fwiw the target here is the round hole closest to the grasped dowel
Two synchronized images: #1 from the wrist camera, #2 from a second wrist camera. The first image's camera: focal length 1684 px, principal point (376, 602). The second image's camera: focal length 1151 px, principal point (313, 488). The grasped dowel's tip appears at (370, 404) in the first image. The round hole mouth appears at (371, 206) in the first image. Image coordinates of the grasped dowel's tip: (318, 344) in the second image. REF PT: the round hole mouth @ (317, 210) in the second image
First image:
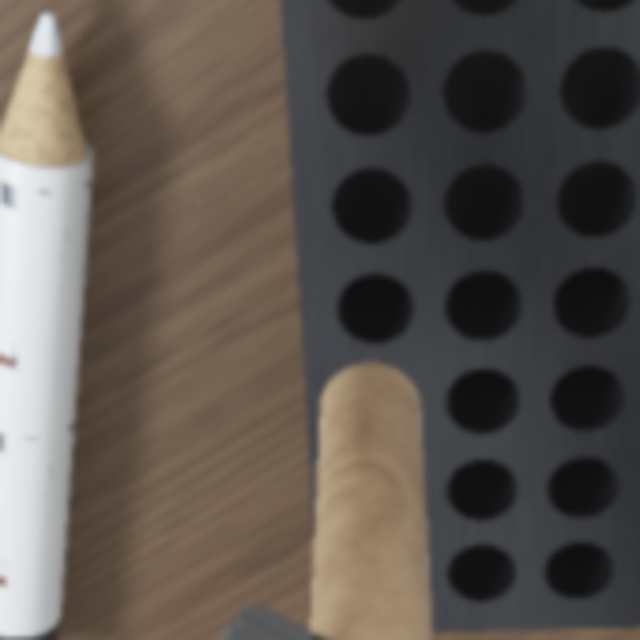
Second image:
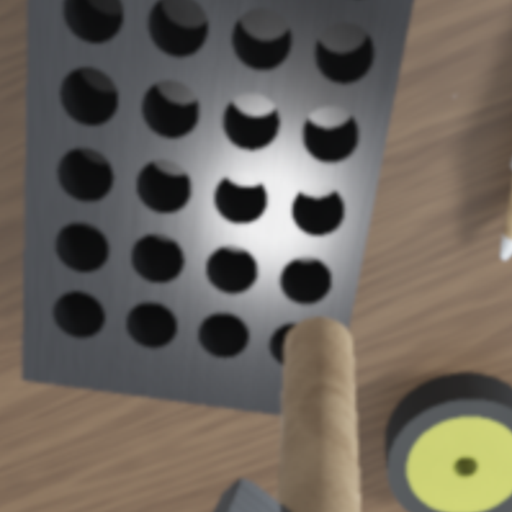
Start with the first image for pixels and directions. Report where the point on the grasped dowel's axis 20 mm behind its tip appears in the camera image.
(371, 484)
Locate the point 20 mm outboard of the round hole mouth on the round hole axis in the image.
(371, 257)
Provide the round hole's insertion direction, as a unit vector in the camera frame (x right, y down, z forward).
[0.00, -0.58, 0.81]
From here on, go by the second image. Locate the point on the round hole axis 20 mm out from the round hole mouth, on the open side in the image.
(317, 245)
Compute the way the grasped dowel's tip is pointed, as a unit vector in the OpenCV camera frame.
[0.00, -0.58, 0.81]
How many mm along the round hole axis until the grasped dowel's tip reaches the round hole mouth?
66 mm
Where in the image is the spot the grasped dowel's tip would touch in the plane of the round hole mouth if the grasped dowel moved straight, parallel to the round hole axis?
(317, 210)
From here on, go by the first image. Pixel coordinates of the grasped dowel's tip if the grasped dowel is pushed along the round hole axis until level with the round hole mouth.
(371, 206)
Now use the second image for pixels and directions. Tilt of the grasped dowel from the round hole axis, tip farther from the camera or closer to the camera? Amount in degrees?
0.2° closer
